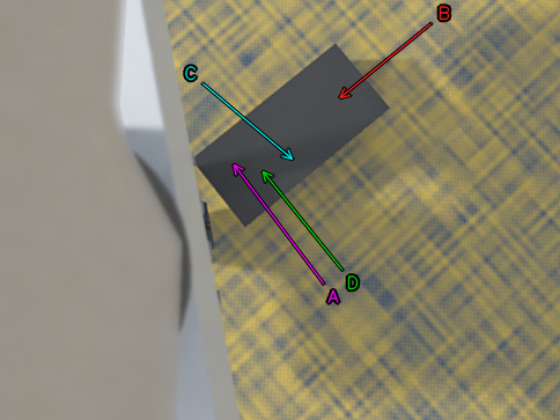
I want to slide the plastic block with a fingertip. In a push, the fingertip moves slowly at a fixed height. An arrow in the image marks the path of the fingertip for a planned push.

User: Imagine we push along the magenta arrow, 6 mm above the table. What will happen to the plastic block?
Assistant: It slides, and turns clockwise by about 50° (seen from above).
